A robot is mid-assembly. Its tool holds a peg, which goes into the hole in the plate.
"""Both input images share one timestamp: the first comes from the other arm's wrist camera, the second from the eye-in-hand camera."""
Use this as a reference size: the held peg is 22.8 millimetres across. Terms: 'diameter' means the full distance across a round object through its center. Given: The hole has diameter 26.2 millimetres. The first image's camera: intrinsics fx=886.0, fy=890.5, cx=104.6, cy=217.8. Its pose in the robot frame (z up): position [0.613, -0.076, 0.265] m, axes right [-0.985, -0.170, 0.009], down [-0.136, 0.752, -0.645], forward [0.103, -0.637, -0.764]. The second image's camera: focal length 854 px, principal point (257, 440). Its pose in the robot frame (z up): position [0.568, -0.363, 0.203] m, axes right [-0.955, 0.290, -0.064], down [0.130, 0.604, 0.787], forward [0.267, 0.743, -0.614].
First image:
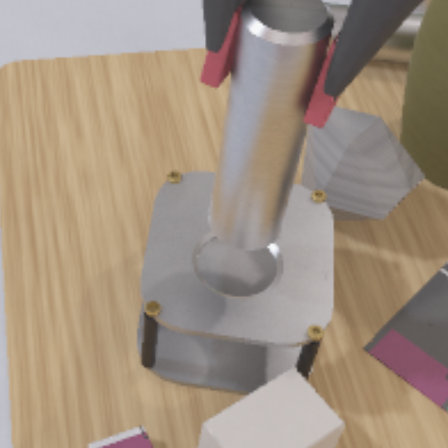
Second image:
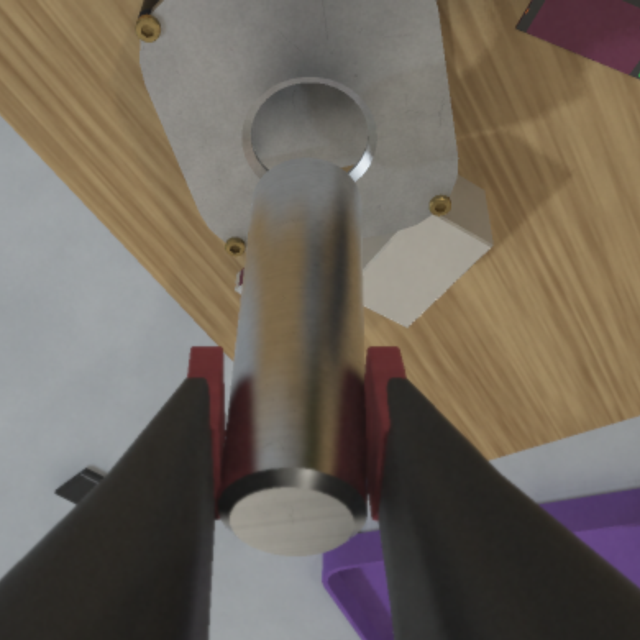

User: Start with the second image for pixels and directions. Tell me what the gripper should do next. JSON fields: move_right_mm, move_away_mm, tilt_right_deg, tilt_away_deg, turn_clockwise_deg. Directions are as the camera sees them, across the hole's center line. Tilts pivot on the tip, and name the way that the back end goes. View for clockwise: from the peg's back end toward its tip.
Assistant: {"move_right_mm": -0.1, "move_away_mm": -1.2, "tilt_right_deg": 0, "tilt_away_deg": 1, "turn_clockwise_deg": 0}
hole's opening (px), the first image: (237, 261)
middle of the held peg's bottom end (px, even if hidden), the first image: (244, 225)
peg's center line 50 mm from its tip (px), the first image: (269, 104)
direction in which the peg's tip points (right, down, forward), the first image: [-0.01, 0.65, 0.76]
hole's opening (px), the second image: (309, 141)
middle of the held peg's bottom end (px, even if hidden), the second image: (306, 200)
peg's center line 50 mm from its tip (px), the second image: (298, 375)
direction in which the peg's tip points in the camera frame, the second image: [0.06, -0.78, 0.62]
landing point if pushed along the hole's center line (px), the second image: (309, 145)
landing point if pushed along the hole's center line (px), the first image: (236, 264)
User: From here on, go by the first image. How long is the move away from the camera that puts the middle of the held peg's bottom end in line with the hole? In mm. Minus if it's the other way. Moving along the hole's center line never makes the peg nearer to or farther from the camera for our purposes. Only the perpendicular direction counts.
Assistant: 1.2
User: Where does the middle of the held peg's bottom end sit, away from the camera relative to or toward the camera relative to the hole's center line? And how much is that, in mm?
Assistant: toward, 1.2 mm
